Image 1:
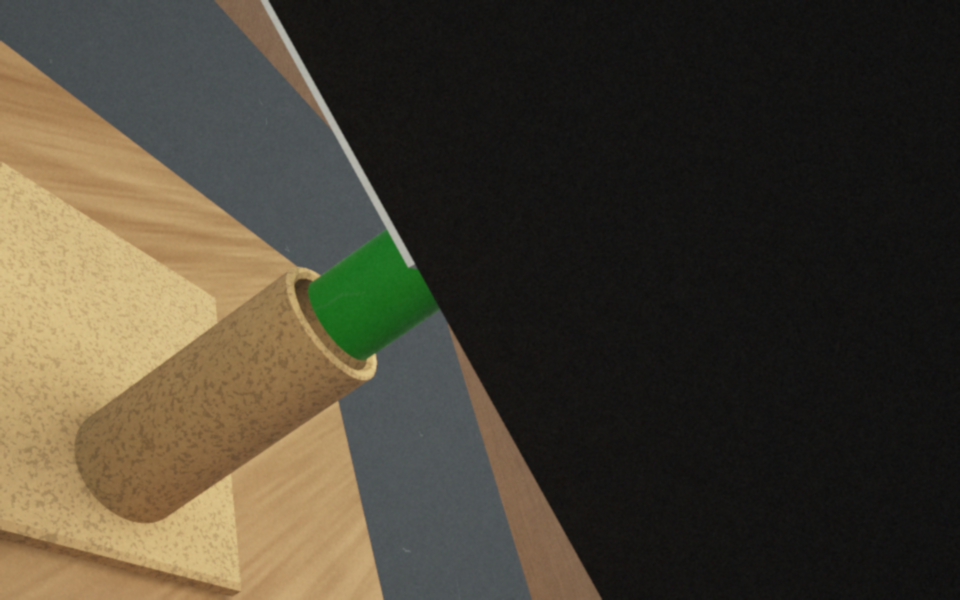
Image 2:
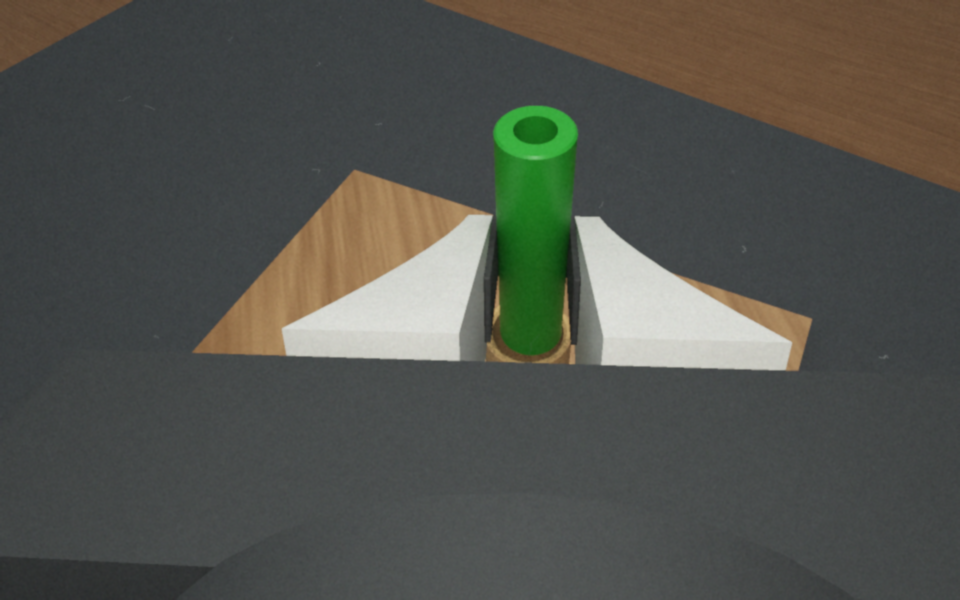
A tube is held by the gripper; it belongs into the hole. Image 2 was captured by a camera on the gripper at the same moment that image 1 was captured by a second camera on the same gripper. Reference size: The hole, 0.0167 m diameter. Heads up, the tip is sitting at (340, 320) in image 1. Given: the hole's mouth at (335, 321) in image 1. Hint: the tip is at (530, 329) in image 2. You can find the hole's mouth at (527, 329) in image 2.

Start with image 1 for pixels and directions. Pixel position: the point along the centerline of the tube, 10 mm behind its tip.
(393, 283)
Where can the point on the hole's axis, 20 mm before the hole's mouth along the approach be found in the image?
(441, 246)
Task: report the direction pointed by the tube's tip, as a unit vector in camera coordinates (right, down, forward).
[-0.82, 0.55, 0.17]
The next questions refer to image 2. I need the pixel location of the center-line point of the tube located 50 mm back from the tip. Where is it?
(534, 162)
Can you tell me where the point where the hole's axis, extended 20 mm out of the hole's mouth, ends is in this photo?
(528, 274)
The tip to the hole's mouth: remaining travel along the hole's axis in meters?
0.0011 m
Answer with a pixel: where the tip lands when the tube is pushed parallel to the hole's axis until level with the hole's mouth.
(530, 332)
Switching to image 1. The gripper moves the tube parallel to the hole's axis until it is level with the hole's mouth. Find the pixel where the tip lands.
(334, 324)
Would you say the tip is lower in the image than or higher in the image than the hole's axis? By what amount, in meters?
lower, 0.0003 m
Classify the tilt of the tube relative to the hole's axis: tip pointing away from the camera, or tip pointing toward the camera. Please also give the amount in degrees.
0°
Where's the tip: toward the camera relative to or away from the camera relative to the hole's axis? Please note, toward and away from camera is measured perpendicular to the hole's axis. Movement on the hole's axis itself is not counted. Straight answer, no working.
toward
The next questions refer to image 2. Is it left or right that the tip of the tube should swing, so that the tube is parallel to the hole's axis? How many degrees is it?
0°
